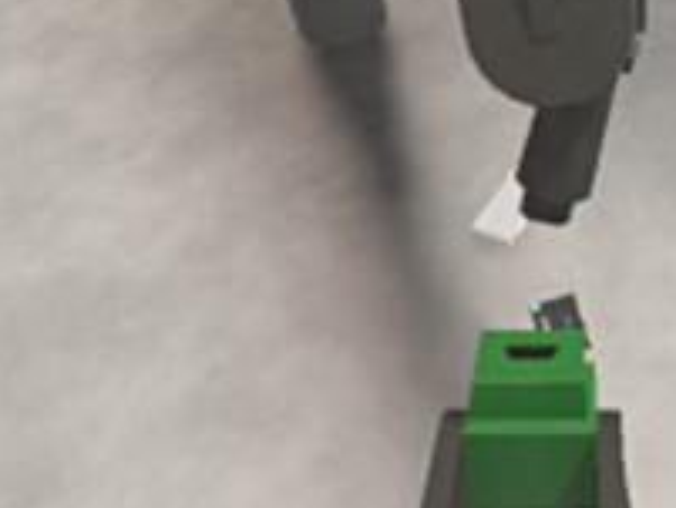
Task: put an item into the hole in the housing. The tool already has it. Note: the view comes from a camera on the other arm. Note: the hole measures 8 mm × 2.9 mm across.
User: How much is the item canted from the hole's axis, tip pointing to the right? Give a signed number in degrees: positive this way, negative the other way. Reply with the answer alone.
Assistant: -15

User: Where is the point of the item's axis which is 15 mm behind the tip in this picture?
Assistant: [570, 120]

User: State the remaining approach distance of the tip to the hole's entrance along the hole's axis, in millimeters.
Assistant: 20.5 mm

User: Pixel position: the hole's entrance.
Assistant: [531, 352]

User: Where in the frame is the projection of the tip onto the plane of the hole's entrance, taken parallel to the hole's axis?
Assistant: [546, 344]

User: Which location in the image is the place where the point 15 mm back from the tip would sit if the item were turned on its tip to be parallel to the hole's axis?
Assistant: [541, 118]

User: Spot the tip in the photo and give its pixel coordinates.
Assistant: [543, 219]

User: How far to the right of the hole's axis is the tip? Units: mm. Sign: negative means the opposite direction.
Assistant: 2.2

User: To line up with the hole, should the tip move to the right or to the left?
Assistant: left

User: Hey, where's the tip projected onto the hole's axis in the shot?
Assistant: [527, 226]
